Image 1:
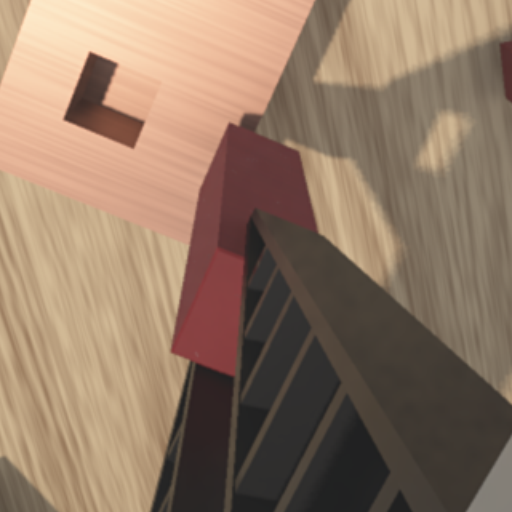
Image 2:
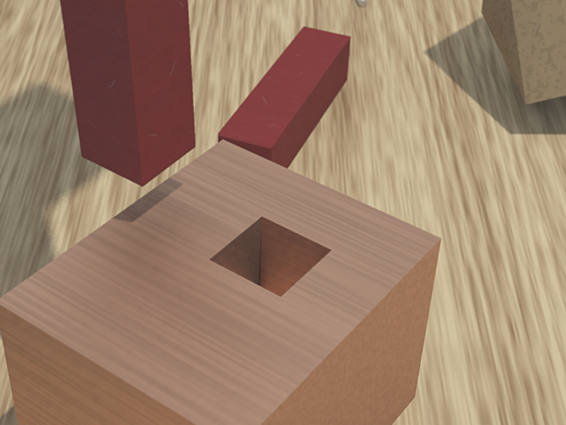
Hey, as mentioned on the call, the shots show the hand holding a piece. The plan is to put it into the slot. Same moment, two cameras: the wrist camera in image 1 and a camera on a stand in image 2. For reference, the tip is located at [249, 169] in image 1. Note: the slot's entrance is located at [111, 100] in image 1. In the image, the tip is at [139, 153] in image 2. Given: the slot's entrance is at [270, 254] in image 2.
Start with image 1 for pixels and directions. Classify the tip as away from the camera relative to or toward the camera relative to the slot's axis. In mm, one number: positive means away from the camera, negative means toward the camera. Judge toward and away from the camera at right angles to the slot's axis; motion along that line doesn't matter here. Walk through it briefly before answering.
Image 1: tip at [249, 169], slot at [111, 100]
Image 2: tip at [139, 153], slot at [270, 254]
Let g be the gap along the axis, d the offset away from image 1's camera, and s the offset to the right in image 1
s ≈ 34.5 mm
In image 1 it looks -4.9 mm out along the axis: 0.3 g + 0.91 d - 0.29 s = -4.9
In image 2 it looks 20.5 mm out along the axis: 0.76 g + 0.56 d + 0.33 s = 20.5
Solving: g = 10.4 mm, d = 2.2 mm
Final answer: 2.2

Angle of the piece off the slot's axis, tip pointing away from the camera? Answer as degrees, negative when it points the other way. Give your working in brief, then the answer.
Tip at [249, 169]
30 mm back along its center line: [249, 216]
If it were straight, that would be at [247, 222]
The difference has a component of 6.0 px toward the camera
At about 5.0 px/mm, that's 6.0 / 5.0 = 1.2 mm
Its tail end leans asin(1.2 / 30) = 2° that way, so its tip points away from the camera
Final answer: 2

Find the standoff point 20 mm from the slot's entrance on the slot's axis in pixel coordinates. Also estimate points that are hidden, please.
[95, 124]

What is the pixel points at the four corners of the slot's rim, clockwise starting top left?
[89, 50], [162, 81], [133, 149], [62, 120]

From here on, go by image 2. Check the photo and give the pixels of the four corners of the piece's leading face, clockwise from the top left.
[81, 158], [136, 120], [195, 148], [142, 188]

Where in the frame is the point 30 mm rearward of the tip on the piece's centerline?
[127, 28]

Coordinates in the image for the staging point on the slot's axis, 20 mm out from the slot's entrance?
[273, 175]

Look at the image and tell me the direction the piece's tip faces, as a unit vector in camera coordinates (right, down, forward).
[-0.01, 0.76, 0.64]

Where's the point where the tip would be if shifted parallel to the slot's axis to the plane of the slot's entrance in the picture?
[141, 192]

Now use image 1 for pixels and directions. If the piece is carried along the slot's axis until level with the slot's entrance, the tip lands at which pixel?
[249, 155]

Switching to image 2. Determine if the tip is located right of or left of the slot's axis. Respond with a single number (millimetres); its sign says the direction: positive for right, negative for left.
-26.9

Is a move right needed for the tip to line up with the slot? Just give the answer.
yes

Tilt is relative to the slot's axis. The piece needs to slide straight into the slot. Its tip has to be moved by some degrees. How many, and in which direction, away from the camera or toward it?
2 degrees, toward the camera.

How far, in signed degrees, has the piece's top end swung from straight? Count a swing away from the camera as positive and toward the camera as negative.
-2°

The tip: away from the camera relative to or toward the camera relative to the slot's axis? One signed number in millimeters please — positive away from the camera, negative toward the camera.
21.6
